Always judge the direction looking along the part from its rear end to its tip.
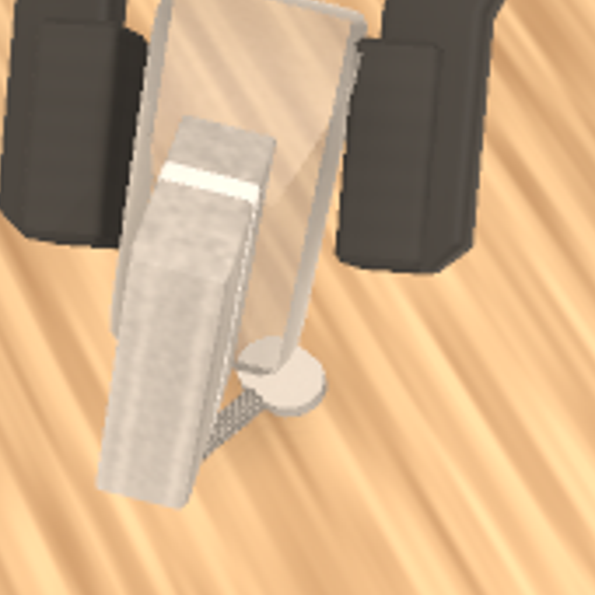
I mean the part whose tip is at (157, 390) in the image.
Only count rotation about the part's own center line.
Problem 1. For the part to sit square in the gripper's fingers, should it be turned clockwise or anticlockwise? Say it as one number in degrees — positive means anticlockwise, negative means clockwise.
-16
